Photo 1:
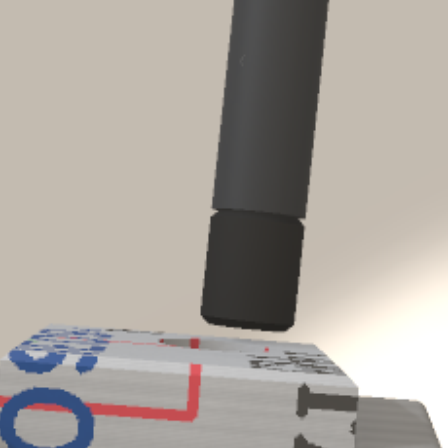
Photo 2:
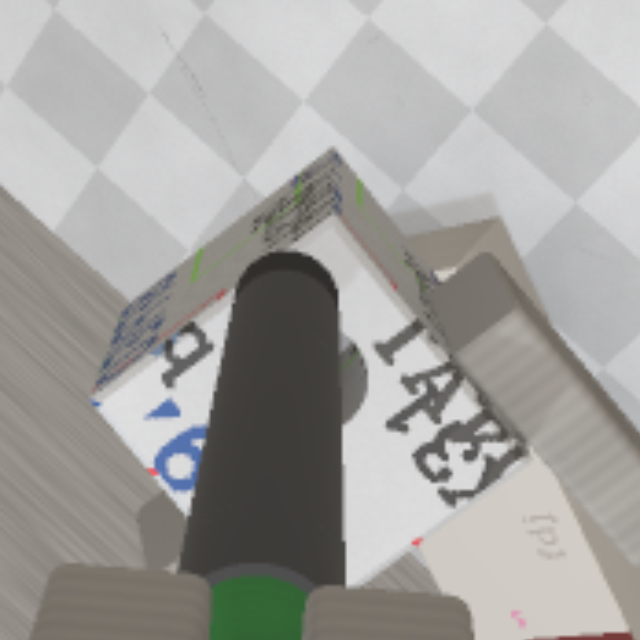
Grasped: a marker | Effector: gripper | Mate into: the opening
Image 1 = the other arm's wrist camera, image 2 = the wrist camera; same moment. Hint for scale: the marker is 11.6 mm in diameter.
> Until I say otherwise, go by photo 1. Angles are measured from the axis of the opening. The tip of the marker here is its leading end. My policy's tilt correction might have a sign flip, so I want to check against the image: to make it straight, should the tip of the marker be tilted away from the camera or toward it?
The tip should be tilted away from the camera.
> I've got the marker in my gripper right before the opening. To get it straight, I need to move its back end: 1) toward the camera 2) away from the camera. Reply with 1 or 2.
1
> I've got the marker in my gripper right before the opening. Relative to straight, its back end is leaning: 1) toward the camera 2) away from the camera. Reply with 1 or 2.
2
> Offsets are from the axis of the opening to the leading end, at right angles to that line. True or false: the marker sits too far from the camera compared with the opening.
True
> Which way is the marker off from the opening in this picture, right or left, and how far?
Right, 3.6 mm
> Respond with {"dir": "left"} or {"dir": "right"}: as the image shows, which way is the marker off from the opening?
{"dir": "right"}
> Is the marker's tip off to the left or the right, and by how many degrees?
The left, 2°
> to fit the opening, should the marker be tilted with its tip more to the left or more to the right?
right
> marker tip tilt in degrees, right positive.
-2
